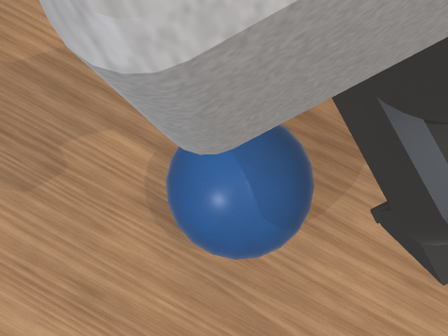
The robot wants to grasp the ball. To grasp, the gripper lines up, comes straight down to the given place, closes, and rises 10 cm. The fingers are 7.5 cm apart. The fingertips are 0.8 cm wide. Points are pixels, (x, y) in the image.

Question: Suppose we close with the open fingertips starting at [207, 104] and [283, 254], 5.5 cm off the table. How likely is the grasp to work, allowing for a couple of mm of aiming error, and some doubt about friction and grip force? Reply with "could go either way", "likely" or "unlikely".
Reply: could go either way
